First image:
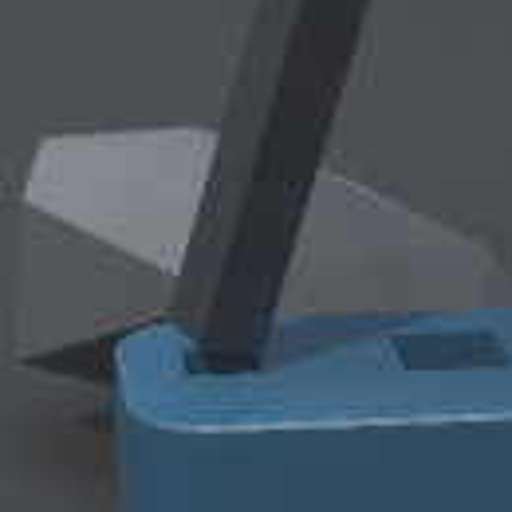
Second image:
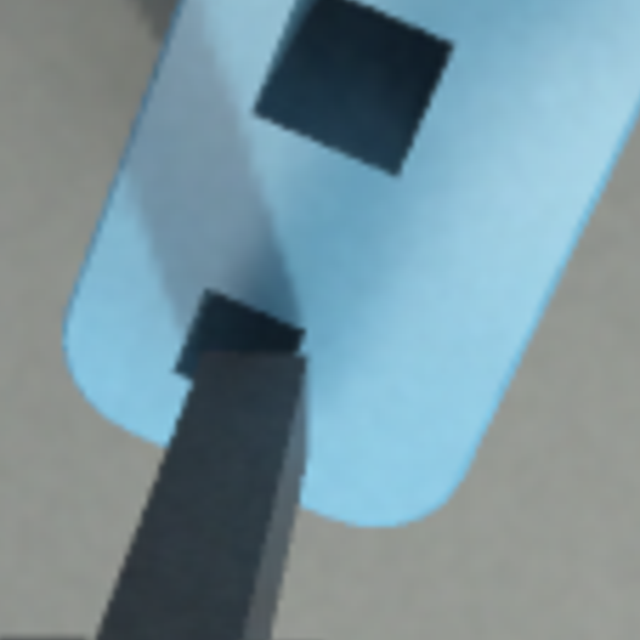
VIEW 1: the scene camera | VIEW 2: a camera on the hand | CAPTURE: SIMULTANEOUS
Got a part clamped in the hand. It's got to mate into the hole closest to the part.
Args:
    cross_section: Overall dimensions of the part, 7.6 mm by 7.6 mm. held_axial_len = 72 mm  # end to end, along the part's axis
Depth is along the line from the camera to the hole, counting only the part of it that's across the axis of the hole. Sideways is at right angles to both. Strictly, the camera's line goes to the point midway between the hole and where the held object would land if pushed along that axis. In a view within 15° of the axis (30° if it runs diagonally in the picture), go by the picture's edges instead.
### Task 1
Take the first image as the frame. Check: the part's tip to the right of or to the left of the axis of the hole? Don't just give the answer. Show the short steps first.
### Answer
Leading end at (214, 335), hole at (221, 360)
Gap along the axis ≈ 3.8 mm
Pushed straight in, it lands at (214, 369)
Its miss has a component of 7.3 px to the left
Scale that way ≈ 9.64 px/mm
Offset = 7.3 / 9.64 = 0.8 mm
So: Left
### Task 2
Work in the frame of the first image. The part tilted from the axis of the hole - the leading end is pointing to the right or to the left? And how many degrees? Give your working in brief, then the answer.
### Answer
Leading end at (214, 335)
30 mm back along its center line: (294, 66)
If it were straight, that would be at (211, 53)
The difference has a component of 82.7 px to the right
At about 10.02 px/mm, that's 82.7 / 10.02 = 8.3 mm
Its rear end leans asin(8.3 / 30) = 16° that way, so its leading end points to the left
So: 16° left
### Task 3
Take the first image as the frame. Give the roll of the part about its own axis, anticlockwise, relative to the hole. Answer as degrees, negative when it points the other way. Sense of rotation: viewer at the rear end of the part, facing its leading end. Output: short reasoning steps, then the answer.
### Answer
Across its leading end, its midline runs from (182, 333) to (245, 337)
Matched to the hole, that would run from (178, 327) to (249, 343)
So it's rolled about 22° anticlockwise
So: 22
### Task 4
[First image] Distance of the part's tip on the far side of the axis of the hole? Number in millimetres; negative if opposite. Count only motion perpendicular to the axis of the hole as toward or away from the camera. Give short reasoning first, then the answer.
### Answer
The first image: leading end at (214, 335), hole at (221, 360)
The second image: leading end at (255, 403), hole at (238, 352)
Let g be the gap along the axis, d the offset away from the first image's camera, and s the offset to the right in the first image
s ≈ -0.8 mm
In the first image it looks 2.6 mm out along the axis: 0.94 g + 0.35 d = 2.6
In the second image it looks 2.7 mm across the axis (right is positive): -1.0 d + 0.04 s = 2.7
Solving: g = 3.8 mm, d = -2.7 mm
So: -2.7
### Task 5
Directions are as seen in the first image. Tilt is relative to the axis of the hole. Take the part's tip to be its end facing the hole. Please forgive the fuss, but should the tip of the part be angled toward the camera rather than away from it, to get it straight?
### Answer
Yes
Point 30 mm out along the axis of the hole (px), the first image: (218, 82)
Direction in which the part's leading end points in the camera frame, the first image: [-0.24, 0.90, 0.36]
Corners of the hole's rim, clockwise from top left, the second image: (205, 287), (307, 331), (271, 415), (171, 372)
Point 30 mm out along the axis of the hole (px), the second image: (123, 586)
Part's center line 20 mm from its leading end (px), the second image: (229, 497)
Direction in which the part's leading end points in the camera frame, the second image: [0.03, -0.25, 0.97]
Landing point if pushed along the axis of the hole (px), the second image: (268, 377)
